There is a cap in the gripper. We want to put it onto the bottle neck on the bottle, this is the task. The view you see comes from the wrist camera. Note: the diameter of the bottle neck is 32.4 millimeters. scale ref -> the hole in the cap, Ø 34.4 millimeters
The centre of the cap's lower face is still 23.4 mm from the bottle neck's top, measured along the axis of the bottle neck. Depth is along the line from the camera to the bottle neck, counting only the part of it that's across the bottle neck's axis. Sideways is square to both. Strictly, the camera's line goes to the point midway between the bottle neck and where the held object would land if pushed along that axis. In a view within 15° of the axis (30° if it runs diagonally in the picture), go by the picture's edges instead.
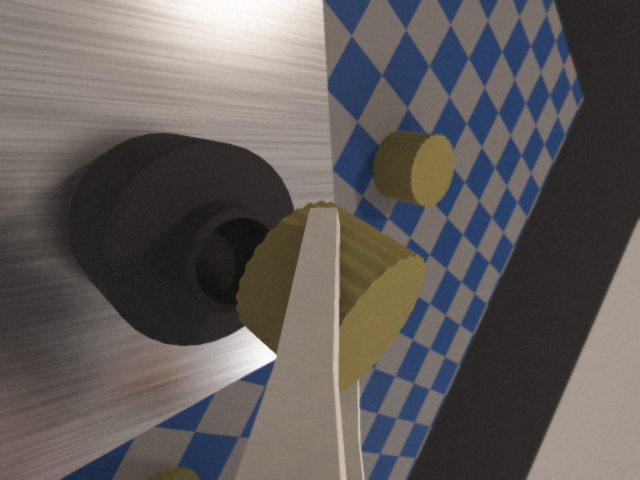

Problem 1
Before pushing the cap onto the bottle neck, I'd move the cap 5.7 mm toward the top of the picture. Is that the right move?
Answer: No. That move goes the wrong way. Swing the cap's rear end 9° toward the top of the picture and 17° toward the viewer, pivoting on its leading end. Move the cap 5.7 mm toward the bottom of the picture. Then push it straight on.
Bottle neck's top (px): (238, 262)
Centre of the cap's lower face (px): (296, 268)
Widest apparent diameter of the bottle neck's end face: 107 px
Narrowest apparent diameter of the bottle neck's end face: 87 px
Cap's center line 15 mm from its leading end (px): (339, 300)
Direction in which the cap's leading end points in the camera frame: [-0.72, -0.49, 0.50]
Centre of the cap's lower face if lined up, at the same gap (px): (286, 288)
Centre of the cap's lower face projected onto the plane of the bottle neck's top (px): (247, 244)
